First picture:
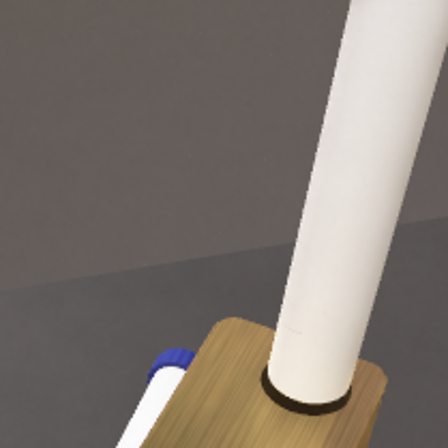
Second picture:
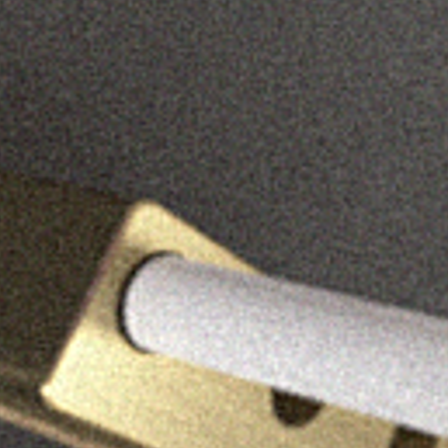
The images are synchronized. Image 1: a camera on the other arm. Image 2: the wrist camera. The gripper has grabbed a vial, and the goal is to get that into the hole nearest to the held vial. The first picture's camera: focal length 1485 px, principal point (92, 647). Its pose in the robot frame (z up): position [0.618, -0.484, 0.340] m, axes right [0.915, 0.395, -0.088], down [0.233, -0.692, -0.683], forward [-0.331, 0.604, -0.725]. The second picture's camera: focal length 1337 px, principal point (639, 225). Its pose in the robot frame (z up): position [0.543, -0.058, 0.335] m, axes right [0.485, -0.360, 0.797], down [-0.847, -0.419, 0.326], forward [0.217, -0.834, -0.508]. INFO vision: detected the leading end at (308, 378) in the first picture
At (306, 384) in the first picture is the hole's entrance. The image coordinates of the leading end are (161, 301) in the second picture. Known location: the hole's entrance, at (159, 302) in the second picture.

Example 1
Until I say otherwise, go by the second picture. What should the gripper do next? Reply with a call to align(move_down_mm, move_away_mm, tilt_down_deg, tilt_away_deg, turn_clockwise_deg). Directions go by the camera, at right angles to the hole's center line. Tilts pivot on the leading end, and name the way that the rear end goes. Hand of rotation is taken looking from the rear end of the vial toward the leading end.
align(0.2, 0.6, 0, 0, 0)
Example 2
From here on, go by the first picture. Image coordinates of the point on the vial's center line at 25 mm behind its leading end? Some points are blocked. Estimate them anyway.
(332, 283)
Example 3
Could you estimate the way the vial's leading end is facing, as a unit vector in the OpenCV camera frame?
[-0.08, 0.62, 0.78]
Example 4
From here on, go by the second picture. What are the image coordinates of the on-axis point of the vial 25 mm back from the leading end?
(264, 329)
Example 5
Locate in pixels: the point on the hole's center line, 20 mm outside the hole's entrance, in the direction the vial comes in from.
(239, 323)
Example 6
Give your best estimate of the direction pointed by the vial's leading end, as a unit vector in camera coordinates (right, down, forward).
[-0.88, -0.16, 0.45]
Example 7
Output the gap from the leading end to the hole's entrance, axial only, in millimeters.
1.1
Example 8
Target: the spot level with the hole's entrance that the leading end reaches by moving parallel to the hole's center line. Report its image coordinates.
(156, 300)
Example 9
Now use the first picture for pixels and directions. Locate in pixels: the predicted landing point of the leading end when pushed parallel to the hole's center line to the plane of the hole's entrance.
(307, 382)
